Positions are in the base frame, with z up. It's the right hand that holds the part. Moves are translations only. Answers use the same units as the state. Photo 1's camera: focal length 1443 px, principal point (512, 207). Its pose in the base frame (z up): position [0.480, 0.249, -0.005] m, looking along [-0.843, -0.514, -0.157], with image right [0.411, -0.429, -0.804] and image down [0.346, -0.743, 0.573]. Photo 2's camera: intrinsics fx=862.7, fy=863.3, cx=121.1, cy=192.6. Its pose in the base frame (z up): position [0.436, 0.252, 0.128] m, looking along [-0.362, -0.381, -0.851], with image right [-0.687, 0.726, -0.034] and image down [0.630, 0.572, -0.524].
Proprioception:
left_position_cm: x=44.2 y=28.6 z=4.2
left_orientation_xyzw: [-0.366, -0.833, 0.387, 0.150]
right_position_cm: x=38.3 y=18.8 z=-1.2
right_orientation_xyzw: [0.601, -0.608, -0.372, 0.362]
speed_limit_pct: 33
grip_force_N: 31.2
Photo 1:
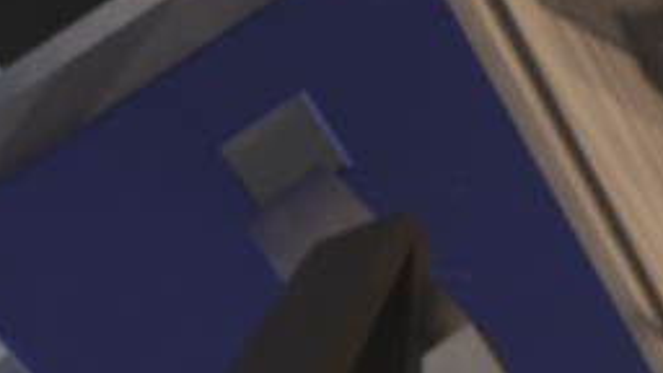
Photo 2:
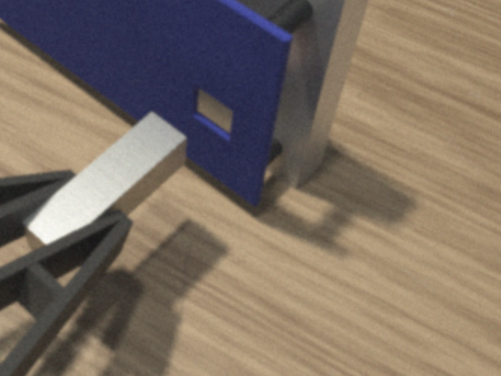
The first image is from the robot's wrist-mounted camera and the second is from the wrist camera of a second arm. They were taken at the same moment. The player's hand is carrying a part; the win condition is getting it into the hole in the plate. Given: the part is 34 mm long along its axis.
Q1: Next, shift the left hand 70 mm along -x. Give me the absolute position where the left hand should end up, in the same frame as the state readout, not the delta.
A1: x=37.2 y=28.6 z=4.2
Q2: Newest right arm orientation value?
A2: [0.601, -0.608, -0.372, 0.362]
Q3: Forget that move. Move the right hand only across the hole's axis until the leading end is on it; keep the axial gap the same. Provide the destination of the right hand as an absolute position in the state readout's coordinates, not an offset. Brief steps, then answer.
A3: Now at x=38.3 y=18.8 z=-1.2
Move by x=0.0 y=0.1 z=-0.2
x: 38.3 + 0.0 = 38.3
y: 18.8 + 0.1 = 18.9
z: -1.2 - 0.2 = -1.4
So: x=38.3 y=18.9 z=-1.4
